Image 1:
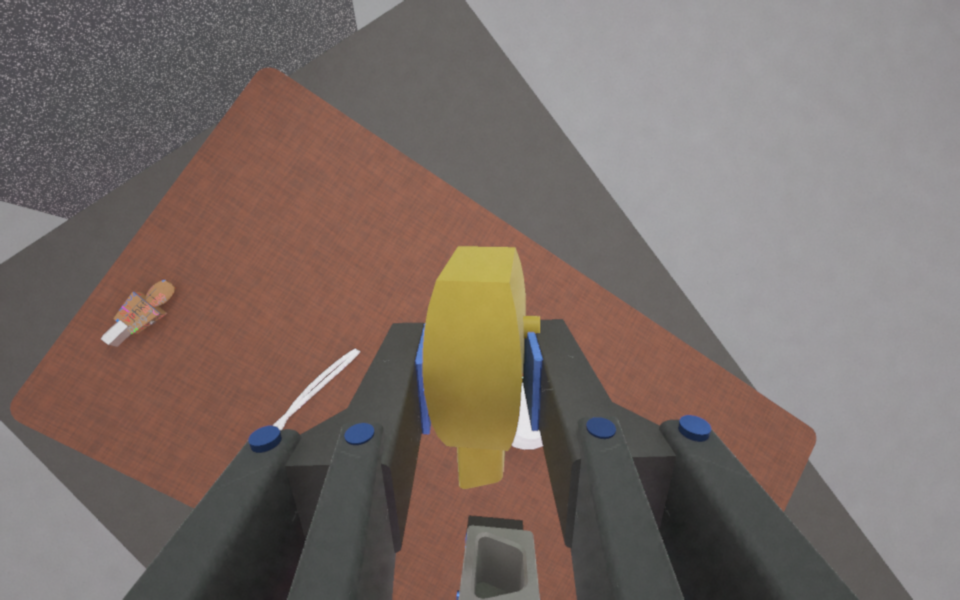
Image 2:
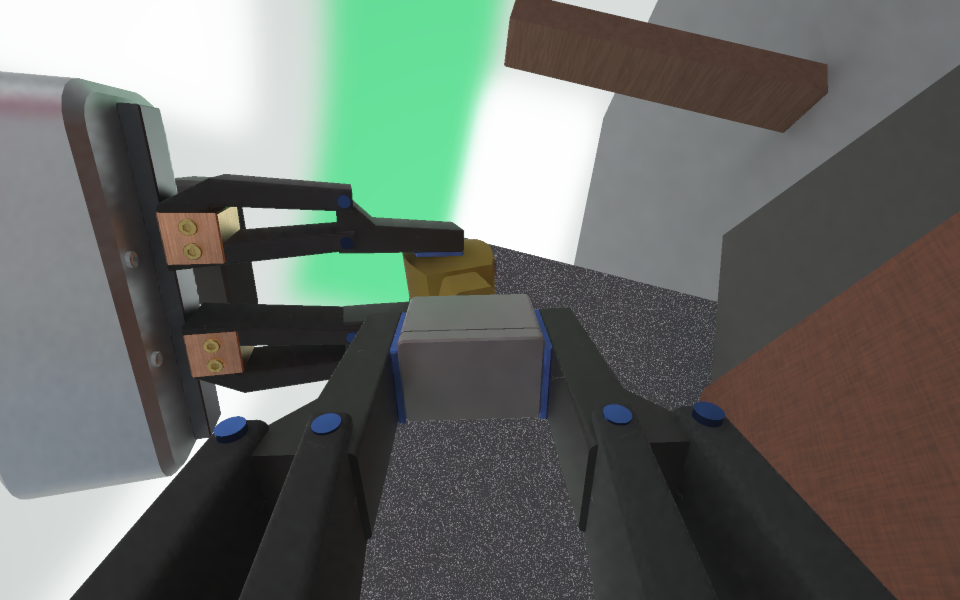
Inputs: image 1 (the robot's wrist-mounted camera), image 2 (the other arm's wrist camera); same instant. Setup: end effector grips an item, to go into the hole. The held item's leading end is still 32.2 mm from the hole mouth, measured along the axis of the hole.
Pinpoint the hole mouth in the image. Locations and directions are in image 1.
(499, 563)
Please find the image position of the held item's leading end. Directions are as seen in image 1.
(484, 462)
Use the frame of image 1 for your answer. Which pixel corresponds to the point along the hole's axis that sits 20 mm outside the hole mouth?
(504, 504)
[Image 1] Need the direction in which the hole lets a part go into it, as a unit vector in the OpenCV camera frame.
[-0.06, 0.99, 0.13]
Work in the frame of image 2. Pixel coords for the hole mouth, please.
(470, 331)
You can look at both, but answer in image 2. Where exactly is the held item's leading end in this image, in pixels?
(475, 304)
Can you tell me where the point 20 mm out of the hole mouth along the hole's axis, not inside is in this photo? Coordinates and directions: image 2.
(470, 301)
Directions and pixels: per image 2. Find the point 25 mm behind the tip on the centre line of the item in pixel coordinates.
(457, 283)
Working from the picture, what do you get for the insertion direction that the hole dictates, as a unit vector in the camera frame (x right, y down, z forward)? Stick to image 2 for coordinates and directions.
[0.03, 0.42, -0.91]
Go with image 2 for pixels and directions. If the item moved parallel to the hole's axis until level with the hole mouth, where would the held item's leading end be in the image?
(477, 351)
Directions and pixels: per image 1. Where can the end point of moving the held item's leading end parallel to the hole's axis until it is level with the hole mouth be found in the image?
(478, 557)
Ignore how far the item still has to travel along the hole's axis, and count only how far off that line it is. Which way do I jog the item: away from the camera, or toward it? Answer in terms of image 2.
toward
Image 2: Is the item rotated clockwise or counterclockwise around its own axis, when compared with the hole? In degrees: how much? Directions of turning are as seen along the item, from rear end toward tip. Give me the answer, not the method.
clockwise, 3.5°
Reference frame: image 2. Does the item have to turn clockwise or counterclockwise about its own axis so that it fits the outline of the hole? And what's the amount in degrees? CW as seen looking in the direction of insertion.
counterclockwise, 3.5°
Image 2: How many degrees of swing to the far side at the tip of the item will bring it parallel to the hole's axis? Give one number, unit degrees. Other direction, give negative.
3.1
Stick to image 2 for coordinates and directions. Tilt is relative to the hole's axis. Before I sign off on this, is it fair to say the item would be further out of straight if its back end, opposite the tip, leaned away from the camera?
Yes
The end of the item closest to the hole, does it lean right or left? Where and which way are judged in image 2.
It leans right.
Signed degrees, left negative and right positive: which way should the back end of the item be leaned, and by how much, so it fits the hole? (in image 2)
+16.1°
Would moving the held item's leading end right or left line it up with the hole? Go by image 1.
right
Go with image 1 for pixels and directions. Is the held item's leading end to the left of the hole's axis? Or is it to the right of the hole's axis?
left
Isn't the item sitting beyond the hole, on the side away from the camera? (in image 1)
Yes
